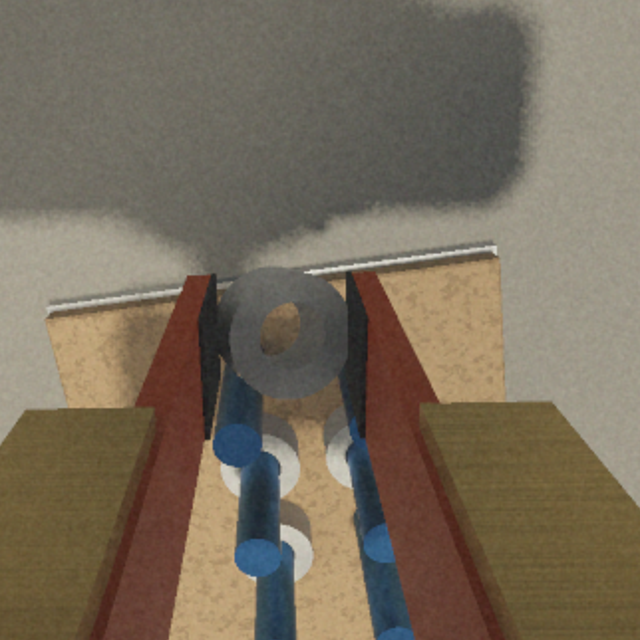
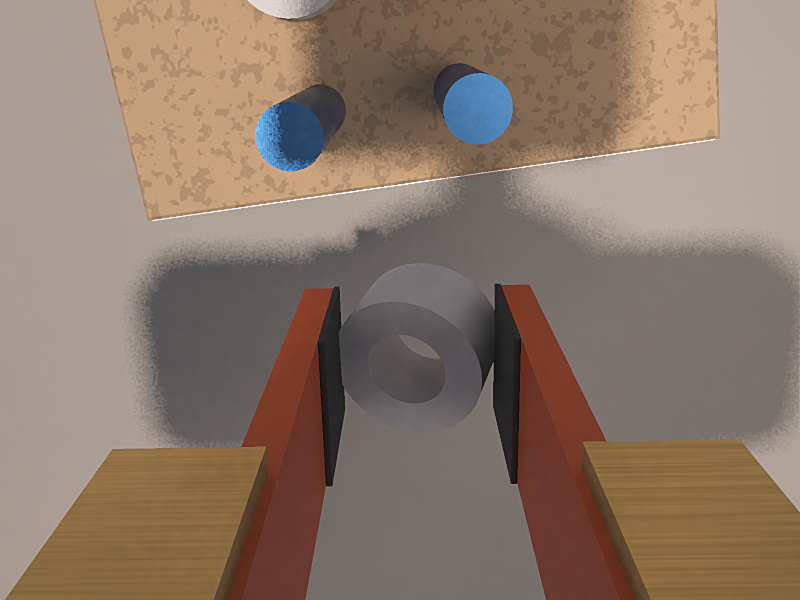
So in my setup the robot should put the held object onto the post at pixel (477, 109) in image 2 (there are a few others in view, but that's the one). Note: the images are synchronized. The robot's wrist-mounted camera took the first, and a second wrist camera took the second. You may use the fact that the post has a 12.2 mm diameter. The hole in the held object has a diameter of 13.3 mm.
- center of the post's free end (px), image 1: (237, 445)
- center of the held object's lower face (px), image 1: (271, 324)
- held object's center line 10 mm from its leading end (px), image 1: (286, 332)
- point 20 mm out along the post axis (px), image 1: (232, 494)
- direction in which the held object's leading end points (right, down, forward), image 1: [-0.29, -0.10, 0.95]
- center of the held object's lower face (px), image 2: (430, 326)
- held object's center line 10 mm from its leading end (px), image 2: (413, 356)
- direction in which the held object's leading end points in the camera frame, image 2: [0.31, -0.48, 0.82]
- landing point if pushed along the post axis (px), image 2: (428, 306)
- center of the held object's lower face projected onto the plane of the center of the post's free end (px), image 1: (271, 306)

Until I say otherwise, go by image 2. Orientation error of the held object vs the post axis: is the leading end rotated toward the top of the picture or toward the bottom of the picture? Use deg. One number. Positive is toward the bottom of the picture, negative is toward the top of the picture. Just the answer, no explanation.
-11

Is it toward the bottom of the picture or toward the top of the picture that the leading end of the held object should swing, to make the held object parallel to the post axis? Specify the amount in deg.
down, 11°

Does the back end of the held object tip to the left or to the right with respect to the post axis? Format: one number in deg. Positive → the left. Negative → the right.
18

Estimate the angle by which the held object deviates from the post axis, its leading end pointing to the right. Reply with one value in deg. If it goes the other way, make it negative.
18

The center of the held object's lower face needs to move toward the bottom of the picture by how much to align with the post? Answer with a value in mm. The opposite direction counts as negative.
-36.5

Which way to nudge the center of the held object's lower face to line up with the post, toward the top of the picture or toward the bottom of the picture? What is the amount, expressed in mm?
up, 36.5 mm

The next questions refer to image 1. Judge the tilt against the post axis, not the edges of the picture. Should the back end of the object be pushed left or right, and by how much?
Left, 17°
